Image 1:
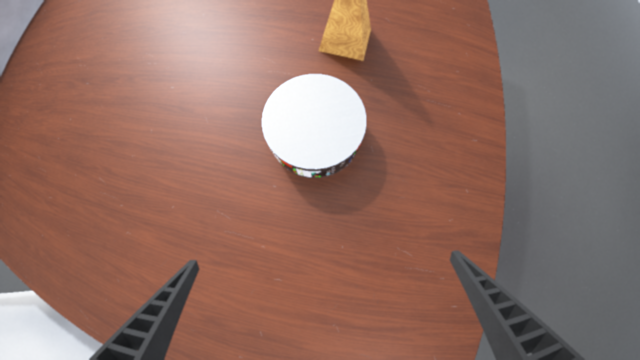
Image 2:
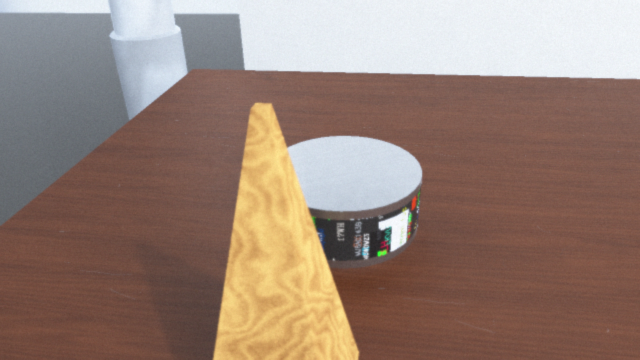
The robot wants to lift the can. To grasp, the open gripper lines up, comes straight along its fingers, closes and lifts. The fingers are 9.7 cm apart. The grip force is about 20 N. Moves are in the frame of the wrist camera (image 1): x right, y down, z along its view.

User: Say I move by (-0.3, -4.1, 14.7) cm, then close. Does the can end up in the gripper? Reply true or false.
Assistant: false

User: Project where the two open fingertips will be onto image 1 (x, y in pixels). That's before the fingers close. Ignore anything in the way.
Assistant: (264, 170) and (373, 166)

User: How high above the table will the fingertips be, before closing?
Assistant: 0.5 cm

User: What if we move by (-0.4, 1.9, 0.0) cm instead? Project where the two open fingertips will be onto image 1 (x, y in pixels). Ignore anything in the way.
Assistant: (195, 307) and (437, 301)

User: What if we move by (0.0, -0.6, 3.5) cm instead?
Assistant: (226, 232) and (420, 225)
